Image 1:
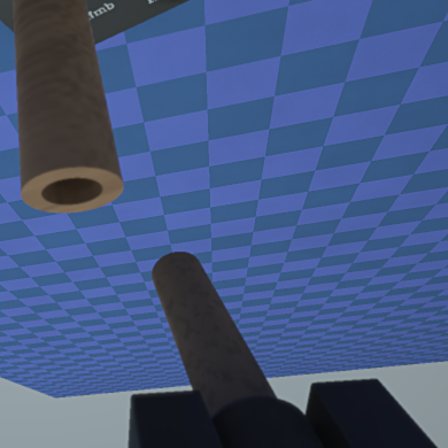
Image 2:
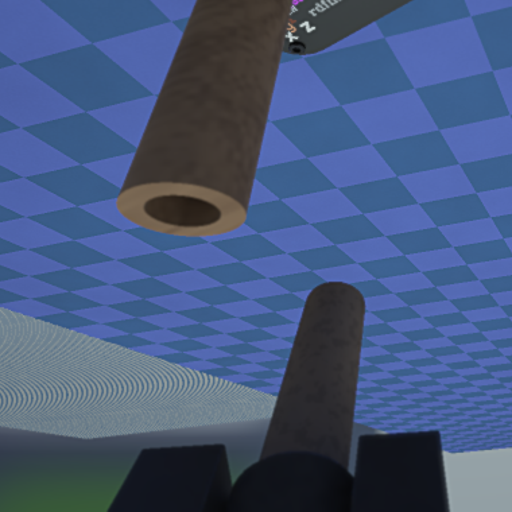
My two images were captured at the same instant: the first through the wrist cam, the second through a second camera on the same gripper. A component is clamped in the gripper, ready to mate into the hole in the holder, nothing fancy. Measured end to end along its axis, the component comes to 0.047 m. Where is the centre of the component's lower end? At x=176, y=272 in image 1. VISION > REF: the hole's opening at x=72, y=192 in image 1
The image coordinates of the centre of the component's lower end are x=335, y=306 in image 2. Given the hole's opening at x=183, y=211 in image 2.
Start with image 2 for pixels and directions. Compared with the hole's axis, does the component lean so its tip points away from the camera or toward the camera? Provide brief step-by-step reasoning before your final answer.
If it were straight, the component would be seen about 74° from end-on
It's seen about 44° from end-on
Its rear end leans 74 - 44 = 30° toward the camera, so its tip points away from the camera
So: Away

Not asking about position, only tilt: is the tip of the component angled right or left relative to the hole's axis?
Right

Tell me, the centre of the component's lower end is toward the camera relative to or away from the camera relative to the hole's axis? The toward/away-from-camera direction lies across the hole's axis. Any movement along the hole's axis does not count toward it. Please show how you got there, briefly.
Image 2: tip at x=335, y=306, hole at x=183, y=211
Image 1: tip at x=176, y=272, hole at x=72, y=192
Let g be the gap along the axis, d the offset away from image 2's camera, and s the offset to the right in image 2
s ≈ 27.2 mm
In image 2 it looks 11.7 mm out along the axis: 0.92 g + 0.39 d - 0.06 s = 11.7
In image 1 it looks 19.5 mm across the axis (right is positive): -0.42 d + 0.91 s = 19.5
Solving: g = 9.2 mm, d = 12.5 mm
So: Away

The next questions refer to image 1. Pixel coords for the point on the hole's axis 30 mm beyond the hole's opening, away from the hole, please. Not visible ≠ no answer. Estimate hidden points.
x=96, y=393

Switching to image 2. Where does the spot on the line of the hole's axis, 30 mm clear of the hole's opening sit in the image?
x=111, y=448

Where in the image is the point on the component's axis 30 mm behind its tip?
x=298, y=494

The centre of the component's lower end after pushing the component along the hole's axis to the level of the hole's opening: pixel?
x=340, y=253

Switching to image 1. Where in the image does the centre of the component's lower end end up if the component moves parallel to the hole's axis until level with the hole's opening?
x=165, y=227
